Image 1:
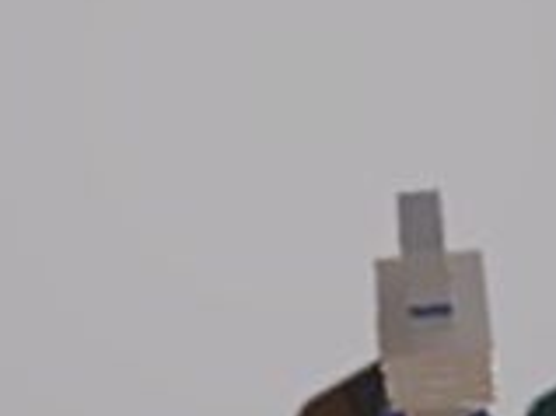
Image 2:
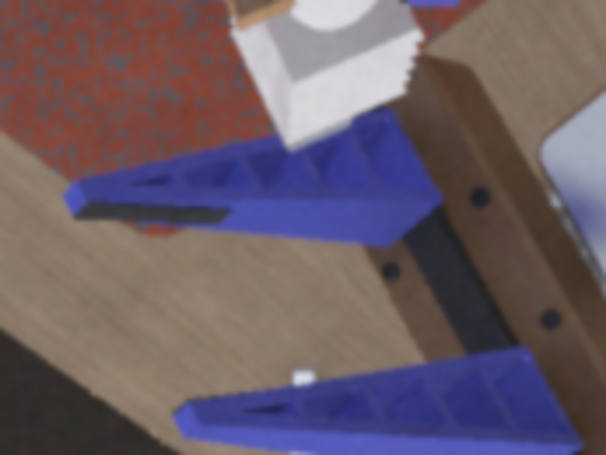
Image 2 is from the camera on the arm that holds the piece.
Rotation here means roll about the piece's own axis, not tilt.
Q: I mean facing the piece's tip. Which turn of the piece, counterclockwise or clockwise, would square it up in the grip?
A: counterclockwise
